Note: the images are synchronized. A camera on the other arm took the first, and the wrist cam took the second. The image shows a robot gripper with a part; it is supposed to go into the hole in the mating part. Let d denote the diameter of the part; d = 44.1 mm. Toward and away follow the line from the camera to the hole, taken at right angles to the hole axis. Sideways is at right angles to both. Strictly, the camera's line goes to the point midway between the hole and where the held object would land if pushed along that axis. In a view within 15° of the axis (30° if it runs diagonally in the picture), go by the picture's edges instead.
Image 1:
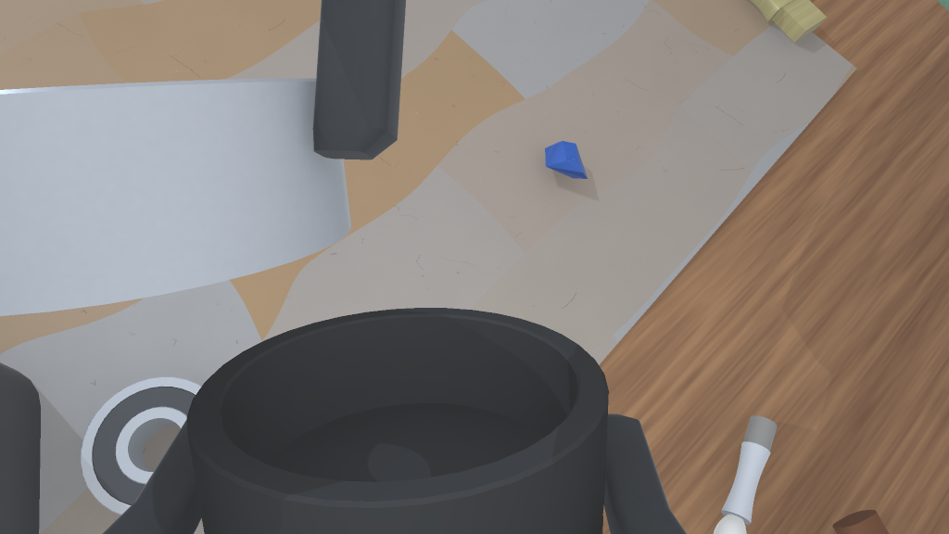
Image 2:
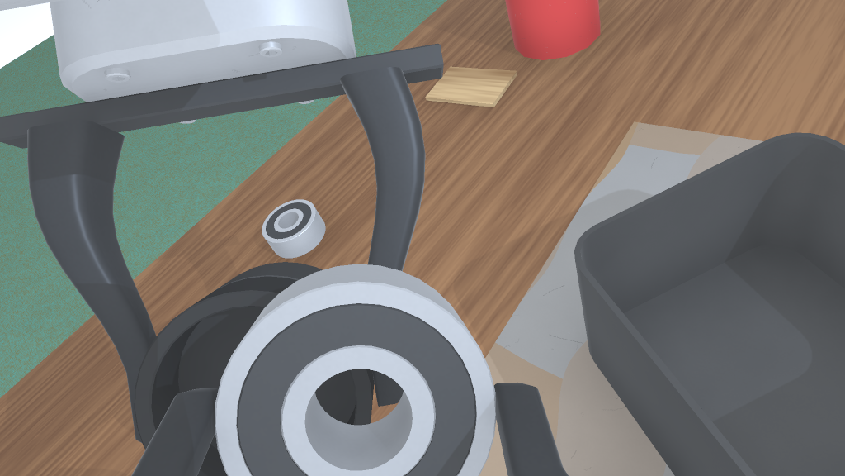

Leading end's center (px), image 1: (144, 247)
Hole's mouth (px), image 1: (404, 375)
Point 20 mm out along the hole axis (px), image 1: (395, 223)
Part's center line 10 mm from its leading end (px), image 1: (125, 154)
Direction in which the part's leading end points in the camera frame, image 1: [0.07, 0.96, 0.26]
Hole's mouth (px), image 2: (254, 406)
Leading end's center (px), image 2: (359, 381)
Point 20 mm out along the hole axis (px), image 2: (228, 450)
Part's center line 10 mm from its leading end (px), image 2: (359, 404)
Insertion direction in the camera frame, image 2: [-0.06, -0.11, 0.99]
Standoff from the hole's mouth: 20 mm
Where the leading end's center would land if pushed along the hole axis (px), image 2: (364, 349)
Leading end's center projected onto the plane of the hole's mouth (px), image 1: (173, 411)
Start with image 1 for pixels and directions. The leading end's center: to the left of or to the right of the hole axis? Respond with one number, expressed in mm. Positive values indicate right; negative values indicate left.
-27
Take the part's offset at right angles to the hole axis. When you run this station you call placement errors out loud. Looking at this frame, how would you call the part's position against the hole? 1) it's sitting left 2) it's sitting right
1
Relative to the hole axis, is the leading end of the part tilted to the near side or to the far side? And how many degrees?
2° to the near side
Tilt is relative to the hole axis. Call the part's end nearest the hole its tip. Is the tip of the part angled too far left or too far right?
Too far right
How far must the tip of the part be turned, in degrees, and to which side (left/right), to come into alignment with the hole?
2 degrees, left
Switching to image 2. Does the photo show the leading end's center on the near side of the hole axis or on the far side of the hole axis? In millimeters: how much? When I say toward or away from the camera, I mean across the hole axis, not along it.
21 mm to the near side
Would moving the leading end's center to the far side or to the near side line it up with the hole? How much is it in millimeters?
21 mm to the far side
